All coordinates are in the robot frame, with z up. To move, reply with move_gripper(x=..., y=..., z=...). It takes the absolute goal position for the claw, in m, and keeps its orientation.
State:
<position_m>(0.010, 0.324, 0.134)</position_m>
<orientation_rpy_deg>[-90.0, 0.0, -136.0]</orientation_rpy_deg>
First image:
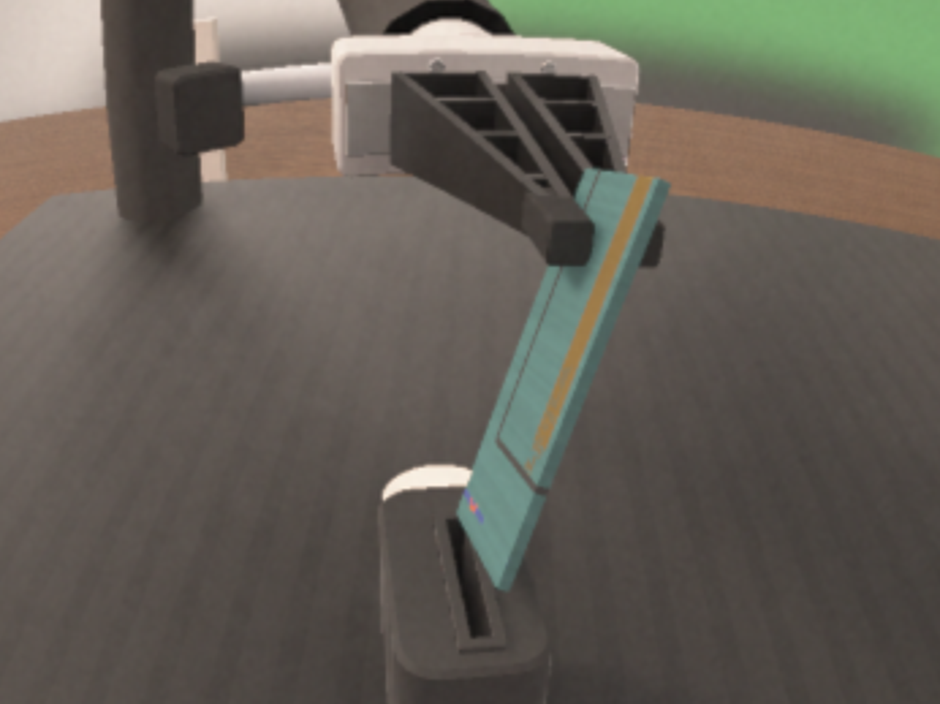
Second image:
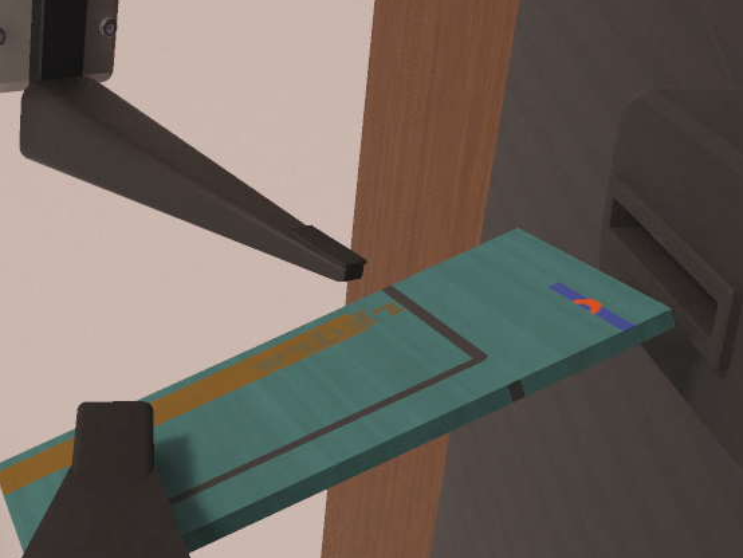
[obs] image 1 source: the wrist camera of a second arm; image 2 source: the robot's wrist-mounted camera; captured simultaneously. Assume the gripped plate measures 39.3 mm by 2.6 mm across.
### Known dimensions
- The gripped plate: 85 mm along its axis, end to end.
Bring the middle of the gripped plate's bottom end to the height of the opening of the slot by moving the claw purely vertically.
move_gripper(x=0.010, y=0.324, z=0.126)
